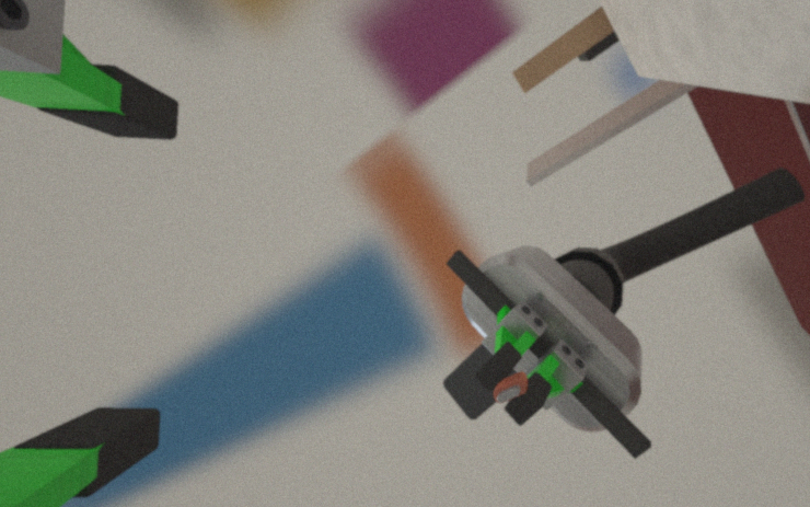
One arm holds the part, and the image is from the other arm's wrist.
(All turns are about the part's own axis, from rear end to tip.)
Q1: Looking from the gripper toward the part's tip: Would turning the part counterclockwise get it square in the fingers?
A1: No

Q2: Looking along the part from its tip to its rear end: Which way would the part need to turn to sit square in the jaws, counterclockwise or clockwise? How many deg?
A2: 20 degrees counterclockwise

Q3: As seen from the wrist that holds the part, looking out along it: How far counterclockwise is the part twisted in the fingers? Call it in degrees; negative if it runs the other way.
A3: 20
